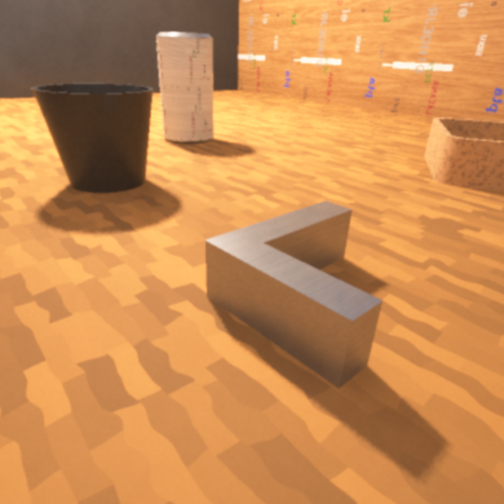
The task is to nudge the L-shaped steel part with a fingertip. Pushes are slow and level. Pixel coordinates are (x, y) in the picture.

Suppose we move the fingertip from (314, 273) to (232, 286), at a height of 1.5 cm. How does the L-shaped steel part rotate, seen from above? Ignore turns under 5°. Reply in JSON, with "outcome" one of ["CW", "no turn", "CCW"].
{"outcome": "CW"}
